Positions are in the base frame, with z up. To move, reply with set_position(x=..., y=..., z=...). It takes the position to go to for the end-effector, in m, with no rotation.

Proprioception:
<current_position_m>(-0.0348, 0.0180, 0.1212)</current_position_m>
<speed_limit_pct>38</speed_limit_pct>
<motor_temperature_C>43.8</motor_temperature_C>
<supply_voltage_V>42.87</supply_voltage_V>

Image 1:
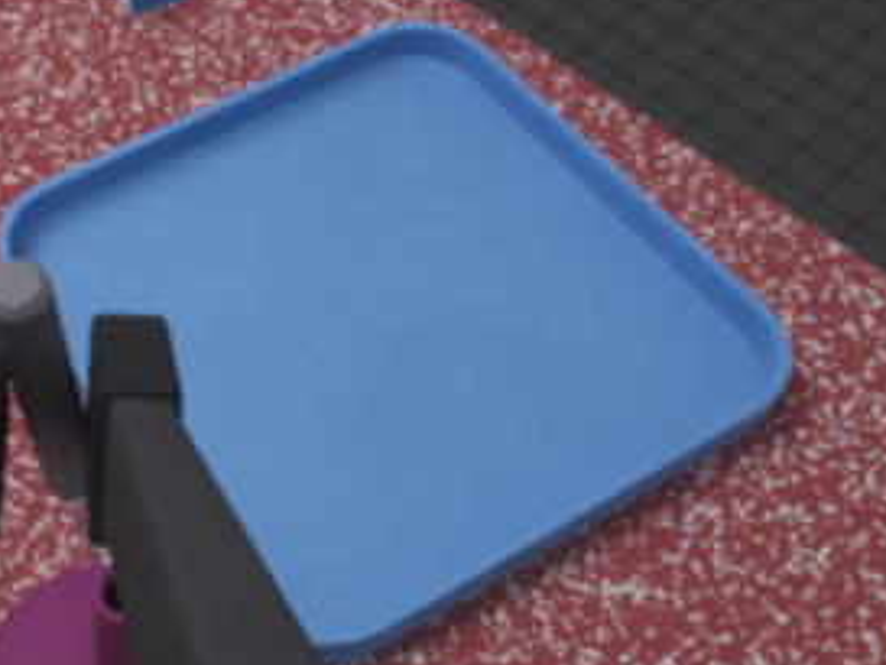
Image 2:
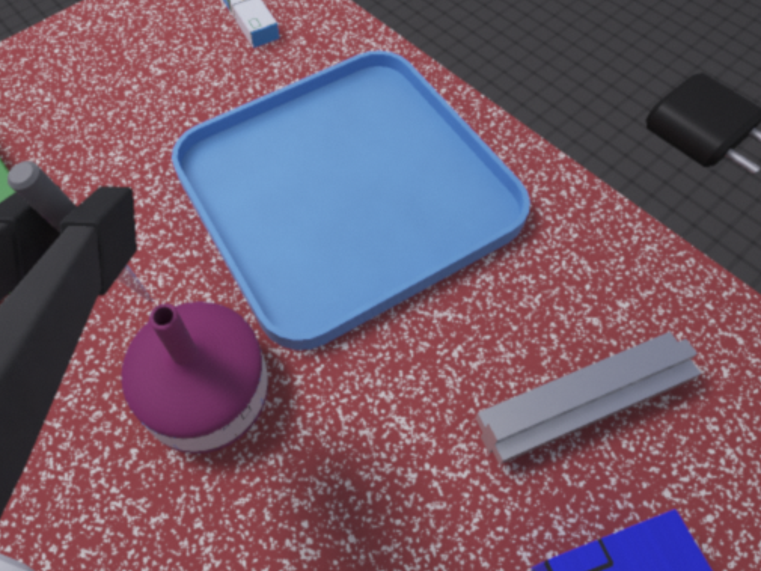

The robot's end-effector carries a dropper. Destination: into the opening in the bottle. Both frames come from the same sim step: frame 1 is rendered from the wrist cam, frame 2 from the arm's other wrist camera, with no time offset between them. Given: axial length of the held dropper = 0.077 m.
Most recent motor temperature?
43.8 C
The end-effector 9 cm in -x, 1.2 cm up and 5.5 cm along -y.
set_position(x=-0.1248, y=-0.0370, z=0.1332)
